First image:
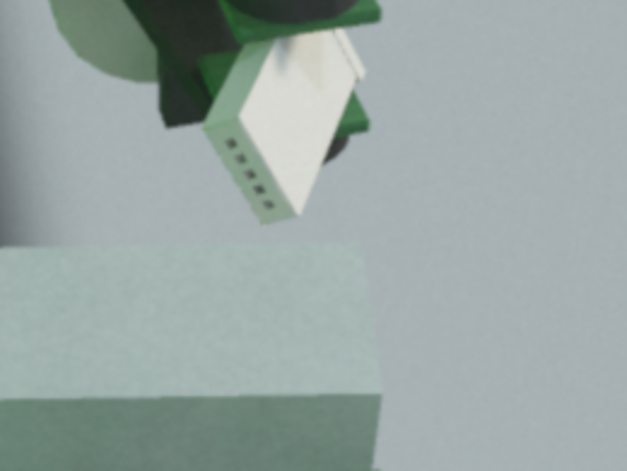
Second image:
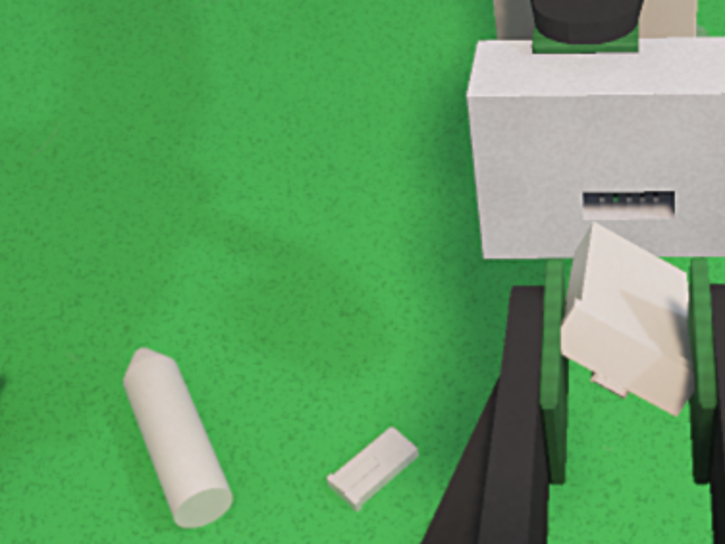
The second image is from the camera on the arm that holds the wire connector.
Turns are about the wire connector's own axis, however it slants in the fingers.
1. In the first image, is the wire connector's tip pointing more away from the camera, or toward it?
Toward
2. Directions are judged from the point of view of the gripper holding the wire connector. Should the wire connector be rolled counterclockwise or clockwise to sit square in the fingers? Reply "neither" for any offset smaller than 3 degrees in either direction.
Counterclockwise
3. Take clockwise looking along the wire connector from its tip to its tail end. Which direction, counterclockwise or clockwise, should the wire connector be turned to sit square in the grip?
Clockwise
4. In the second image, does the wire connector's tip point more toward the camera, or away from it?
Away
